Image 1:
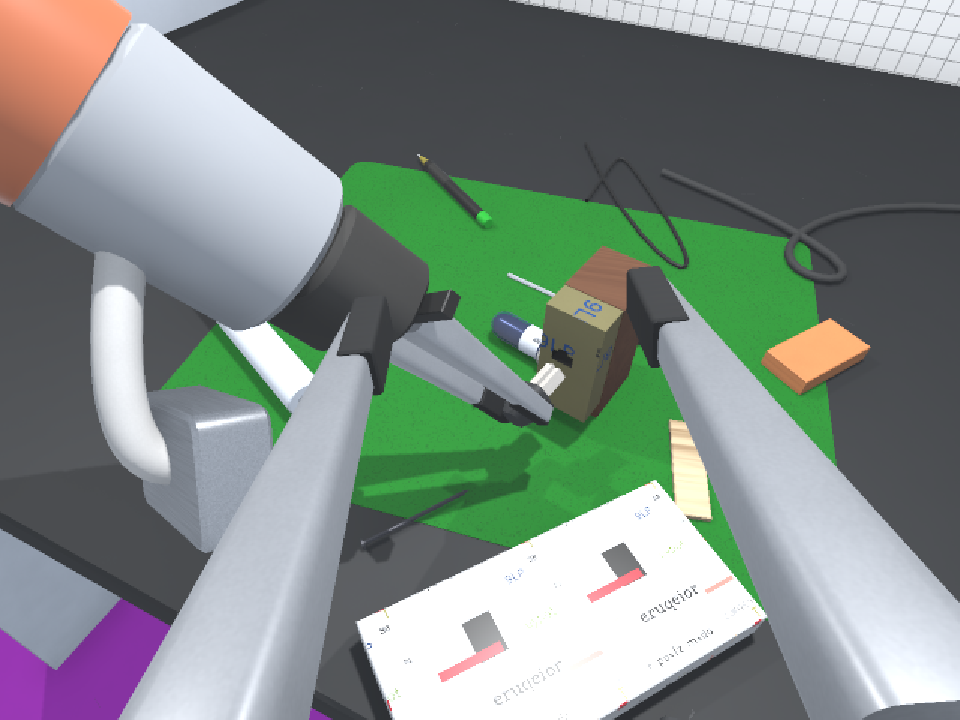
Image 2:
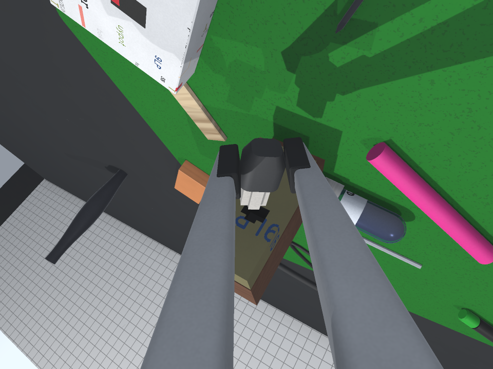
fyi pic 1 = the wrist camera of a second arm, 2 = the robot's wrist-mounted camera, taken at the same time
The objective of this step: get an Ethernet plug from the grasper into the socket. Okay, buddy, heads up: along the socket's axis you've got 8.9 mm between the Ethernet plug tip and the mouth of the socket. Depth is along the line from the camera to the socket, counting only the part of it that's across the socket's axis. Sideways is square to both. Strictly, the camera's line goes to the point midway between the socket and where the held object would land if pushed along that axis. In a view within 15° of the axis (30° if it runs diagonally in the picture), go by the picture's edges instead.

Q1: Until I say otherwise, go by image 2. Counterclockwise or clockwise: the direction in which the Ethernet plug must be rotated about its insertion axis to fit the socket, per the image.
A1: clockwise
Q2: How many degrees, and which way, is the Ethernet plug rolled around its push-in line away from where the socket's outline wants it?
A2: 34.3° counterclockwise.
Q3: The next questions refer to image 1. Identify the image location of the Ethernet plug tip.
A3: [555, 370]
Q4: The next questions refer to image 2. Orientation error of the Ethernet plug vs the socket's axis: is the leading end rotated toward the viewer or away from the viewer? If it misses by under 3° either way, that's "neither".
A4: toward
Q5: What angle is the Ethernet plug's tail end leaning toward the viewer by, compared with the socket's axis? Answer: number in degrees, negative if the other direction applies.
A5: -8.5
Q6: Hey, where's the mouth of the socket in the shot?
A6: [255, 211]
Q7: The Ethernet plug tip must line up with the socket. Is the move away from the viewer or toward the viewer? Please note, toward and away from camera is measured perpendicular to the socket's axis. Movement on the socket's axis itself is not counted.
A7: toward
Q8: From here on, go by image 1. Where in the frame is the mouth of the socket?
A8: [561, 358]
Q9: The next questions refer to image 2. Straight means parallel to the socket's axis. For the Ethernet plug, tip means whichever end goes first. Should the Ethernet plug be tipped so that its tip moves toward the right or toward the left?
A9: Its tip should move toward the right.
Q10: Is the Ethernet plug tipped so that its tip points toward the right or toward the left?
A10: Its tip points toward the left.
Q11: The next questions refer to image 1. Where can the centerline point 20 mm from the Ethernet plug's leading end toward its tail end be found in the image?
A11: [530, 398]
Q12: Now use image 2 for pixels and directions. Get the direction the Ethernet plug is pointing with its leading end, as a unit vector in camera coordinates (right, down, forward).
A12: [-0.14, 0.62, 0.77]
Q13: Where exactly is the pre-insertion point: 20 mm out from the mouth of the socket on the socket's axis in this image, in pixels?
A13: [251, 192]
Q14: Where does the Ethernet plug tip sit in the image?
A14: [252, 199]
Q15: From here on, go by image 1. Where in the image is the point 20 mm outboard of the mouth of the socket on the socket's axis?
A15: [541, 380]
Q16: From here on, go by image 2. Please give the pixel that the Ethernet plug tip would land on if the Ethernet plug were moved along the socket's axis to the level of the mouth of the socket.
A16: [254, 207]
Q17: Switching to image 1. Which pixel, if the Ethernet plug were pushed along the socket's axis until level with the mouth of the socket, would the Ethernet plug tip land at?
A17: [563, 360]
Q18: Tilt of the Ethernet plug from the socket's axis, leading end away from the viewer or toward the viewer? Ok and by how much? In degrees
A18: 17.2° toward
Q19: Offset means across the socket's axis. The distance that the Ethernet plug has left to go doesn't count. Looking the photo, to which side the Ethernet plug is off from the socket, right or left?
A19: Right
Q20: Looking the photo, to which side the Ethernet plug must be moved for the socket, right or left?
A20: Left
